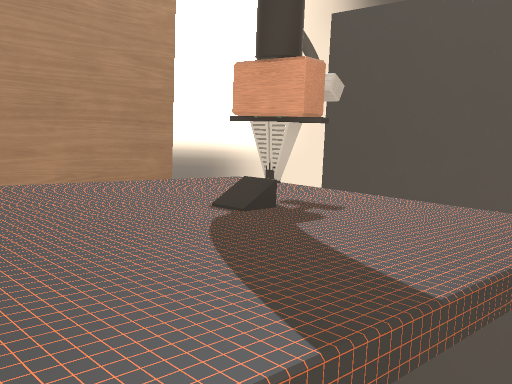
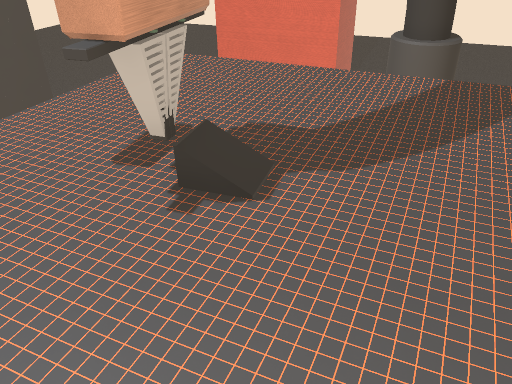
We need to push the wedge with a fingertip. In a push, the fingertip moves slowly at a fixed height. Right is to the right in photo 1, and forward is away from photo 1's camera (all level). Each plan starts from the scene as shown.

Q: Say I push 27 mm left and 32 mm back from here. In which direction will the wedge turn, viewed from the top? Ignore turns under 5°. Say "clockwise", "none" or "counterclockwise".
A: none

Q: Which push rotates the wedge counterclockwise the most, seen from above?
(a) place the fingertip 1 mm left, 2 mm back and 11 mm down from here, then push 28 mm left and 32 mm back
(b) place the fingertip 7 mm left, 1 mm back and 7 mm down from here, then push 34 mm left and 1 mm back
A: (b)

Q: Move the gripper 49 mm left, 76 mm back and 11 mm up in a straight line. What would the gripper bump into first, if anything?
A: The wedge
